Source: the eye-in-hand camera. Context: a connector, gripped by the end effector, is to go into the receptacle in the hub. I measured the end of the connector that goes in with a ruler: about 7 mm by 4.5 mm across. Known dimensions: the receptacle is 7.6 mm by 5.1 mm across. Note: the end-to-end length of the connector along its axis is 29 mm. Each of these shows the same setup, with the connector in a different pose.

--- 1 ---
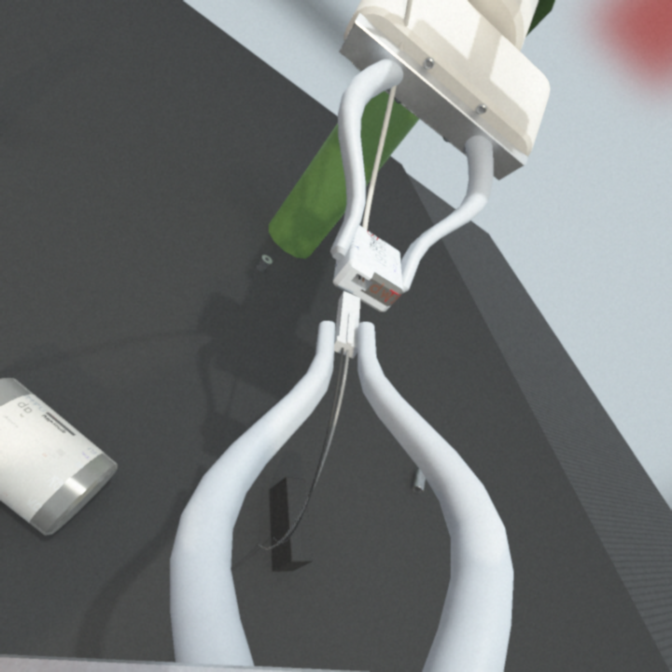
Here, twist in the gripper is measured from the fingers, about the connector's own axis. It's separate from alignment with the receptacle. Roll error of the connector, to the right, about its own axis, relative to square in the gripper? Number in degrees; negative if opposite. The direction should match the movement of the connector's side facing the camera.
+25

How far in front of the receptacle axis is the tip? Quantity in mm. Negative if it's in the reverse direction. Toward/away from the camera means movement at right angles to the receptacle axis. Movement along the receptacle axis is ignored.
-0.3

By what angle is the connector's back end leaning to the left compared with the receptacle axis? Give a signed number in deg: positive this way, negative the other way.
0

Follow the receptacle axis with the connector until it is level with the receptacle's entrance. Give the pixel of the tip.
(350, 282)

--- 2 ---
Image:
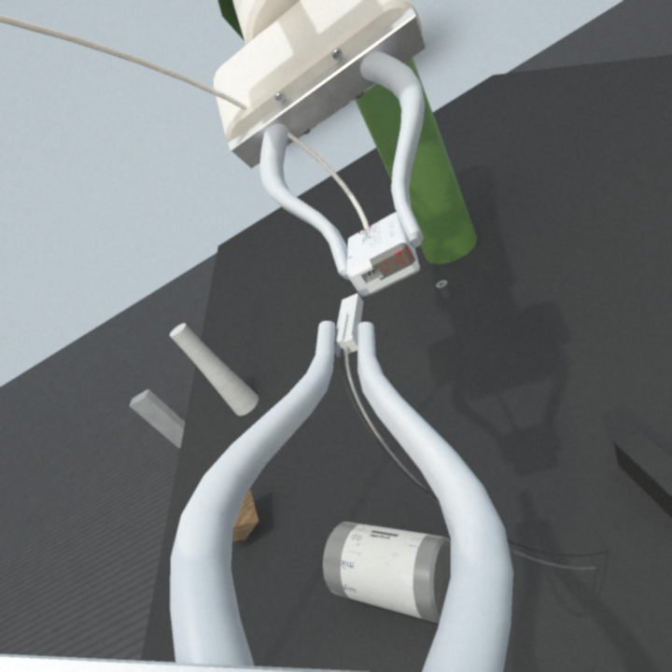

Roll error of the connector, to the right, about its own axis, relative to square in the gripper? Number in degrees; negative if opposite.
-31

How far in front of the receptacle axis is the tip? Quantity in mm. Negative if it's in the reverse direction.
-3.8

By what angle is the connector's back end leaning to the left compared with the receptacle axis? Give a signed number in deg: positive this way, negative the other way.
+5

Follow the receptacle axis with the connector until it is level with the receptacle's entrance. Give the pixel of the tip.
(352, 284)
